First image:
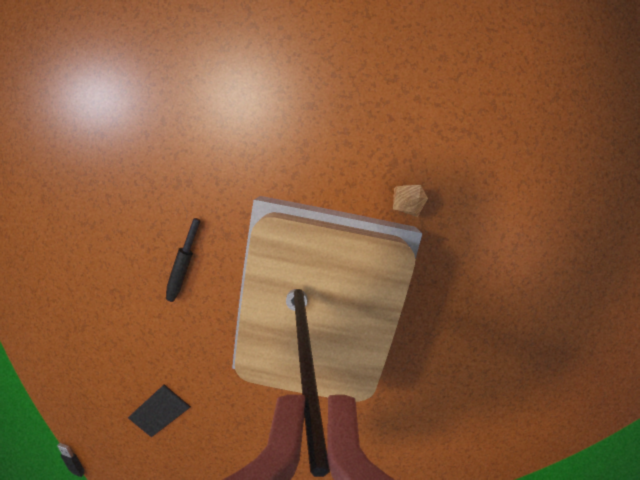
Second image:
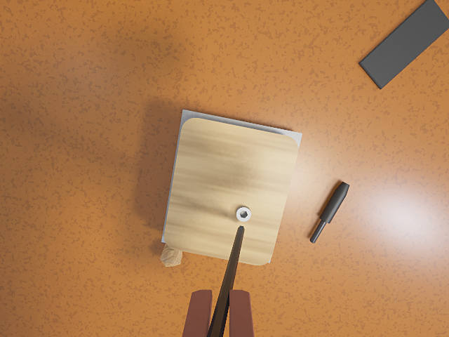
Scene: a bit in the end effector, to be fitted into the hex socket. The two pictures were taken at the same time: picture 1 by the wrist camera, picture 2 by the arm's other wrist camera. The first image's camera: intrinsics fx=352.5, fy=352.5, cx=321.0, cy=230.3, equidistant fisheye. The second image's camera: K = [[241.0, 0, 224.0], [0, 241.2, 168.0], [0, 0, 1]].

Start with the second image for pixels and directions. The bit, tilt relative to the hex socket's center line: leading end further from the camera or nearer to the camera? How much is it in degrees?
further, 4.5°

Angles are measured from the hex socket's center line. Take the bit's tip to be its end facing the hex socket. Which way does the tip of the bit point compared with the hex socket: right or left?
Right

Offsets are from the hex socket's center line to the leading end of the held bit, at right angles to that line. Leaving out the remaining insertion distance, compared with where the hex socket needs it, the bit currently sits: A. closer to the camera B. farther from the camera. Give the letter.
B
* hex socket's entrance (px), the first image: (296, 301)
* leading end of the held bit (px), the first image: (298, 292)
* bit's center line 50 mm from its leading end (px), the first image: (307, 374)
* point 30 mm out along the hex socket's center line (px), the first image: (287, 338)
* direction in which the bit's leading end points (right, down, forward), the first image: [-0.11, -0.28, 0.95]
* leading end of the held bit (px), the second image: (241, 228)
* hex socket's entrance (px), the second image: (243, 214)
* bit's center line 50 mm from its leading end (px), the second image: (229, 277)
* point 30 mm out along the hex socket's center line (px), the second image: (247, 237)
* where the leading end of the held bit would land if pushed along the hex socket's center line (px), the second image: (240, 224)
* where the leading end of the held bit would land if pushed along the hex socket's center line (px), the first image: (299, 287)
